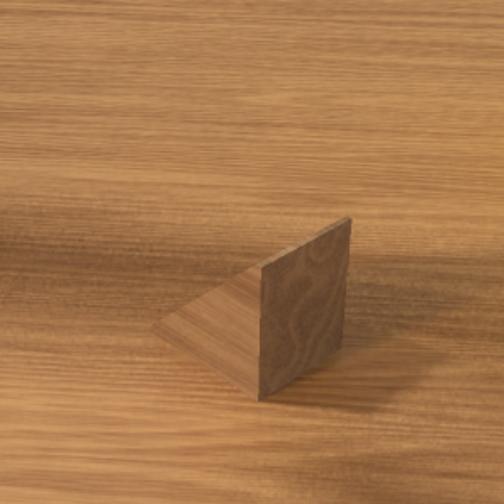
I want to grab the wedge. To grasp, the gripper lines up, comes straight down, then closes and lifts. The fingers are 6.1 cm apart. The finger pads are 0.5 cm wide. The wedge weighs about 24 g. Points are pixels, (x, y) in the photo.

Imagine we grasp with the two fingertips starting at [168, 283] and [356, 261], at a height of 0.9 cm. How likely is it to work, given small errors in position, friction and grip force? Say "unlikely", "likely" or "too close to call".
unlikely
